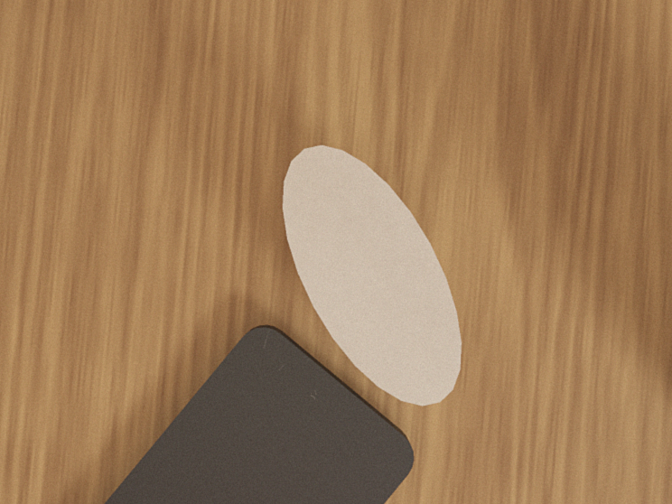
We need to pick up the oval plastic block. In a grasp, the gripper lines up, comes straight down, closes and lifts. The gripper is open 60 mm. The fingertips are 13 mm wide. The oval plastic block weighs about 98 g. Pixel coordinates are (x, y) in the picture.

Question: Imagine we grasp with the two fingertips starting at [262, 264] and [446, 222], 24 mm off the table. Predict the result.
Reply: It's held firmly, and lifts cleanly.
